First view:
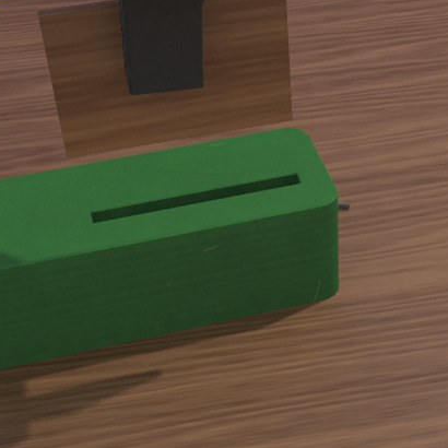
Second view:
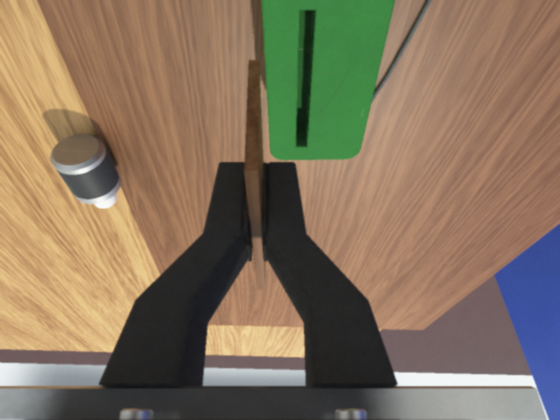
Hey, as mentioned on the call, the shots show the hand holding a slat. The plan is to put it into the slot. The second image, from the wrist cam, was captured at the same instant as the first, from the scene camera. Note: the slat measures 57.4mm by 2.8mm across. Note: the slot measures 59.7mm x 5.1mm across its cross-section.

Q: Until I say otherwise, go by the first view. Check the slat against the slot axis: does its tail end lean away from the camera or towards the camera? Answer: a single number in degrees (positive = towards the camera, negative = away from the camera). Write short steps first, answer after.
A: If it were straight, the slat would be seen about 57° from end-on
It's seen about 58° from end-on
Its tail end leans 58 - 57 = 1° away from the camera, so its leading end points towards the camera
Answer: -1

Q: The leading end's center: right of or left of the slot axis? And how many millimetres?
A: Left, 2.4 mm

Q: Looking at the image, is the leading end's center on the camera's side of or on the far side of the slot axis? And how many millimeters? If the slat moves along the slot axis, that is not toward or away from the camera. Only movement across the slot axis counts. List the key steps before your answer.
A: The first view: leading end at (180, 136), slot at (196, 197)
The second view: leading end at (258, 141), slot at (304, 90)
Let g be the gap along the axis, d the offset away from the first view's camera, and s the offset to the right in the first view
s ≈ -2.4 mm
In the first view it looks 15.6 mm out along the axis: 0.8 g + 0.59 d = 15.6
In the second view it looks -15.7 mm across the axis (right is positive): 0.97 d - 0.22 s = -15.7
Solving: g = 31.8 mm, d = -16.7 mm
Answer: Camera's side, 16.7 mm

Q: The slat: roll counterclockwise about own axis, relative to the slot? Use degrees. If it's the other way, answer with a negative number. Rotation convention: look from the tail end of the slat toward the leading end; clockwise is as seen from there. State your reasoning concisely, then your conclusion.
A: Across its leading end, its midline runs from (66, 155) to (291, 118)
Matched to the slot, that would run from (66, 157) to (290, 116)
So it's rolled about 1° clockwise
Answer: -1
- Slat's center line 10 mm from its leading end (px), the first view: (176, 102)
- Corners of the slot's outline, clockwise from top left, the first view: (90, 211), (296, 172), (300, 182), (92, 222)
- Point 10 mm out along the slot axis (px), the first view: (193, 168)
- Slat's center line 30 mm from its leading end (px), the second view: (257, 218)
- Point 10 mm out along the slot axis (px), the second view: (305, 107)
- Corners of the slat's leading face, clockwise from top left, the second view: (248, 59), (259, 59), (265, 195), (257, 195)
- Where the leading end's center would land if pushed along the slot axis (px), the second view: (261, 81)
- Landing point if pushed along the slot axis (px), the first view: (192, 234)
